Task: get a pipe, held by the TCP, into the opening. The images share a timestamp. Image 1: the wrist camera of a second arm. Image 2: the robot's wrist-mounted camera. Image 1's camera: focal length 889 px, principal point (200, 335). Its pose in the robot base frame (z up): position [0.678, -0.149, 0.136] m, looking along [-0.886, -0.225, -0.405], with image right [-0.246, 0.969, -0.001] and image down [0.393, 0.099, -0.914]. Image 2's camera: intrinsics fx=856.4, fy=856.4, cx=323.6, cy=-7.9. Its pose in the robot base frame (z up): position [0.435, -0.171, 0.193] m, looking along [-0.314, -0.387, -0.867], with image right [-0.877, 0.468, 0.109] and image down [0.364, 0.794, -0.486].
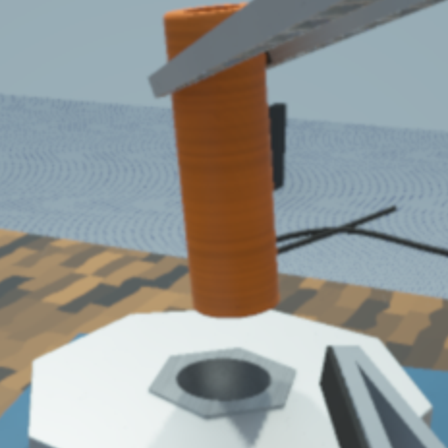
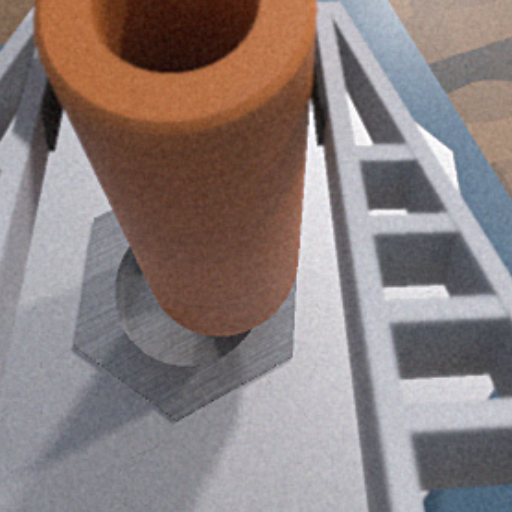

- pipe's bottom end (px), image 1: (236, 301)
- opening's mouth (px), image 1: (223, 378)
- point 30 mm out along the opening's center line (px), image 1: (224, 291)
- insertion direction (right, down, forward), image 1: [0.00, 0.91, 0.41]
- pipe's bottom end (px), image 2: (223, 256)
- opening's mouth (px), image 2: (191, 284)
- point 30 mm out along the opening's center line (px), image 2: (186, 252)
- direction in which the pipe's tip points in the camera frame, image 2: [-0.05, 0.55, 0.84]
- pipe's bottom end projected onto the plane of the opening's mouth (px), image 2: (222, 282)
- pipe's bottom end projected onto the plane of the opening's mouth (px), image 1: (234, 371)

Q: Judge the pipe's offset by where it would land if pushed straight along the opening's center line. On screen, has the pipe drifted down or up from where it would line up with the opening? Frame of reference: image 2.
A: Up

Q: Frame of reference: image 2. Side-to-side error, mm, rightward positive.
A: 6 mm

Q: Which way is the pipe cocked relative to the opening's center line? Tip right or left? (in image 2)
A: right

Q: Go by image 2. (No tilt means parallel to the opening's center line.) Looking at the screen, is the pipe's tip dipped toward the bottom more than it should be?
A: Yes

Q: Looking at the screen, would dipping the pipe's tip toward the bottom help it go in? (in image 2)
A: No

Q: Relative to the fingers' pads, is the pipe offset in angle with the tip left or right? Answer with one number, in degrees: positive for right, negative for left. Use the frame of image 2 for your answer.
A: +3

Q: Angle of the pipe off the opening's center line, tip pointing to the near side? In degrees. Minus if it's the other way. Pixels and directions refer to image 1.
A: 0

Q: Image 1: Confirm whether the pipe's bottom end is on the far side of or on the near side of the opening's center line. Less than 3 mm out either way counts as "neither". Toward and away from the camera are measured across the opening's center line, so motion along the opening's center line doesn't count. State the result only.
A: far side
